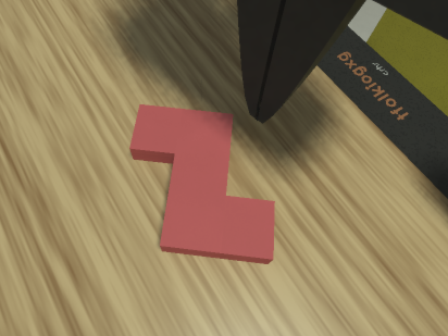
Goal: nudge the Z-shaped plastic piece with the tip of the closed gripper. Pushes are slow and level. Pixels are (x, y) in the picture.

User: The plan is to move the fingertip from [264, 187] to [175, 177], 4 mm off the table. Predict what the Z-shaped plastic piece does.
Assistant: It slides along with almost no turn.

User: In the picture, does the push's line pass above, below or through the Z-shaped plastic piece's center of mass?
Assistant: Through it

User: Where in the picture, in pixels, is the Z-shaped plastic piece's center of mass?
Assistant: [199, 178]

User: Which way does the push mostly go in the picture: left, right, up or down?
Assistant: left
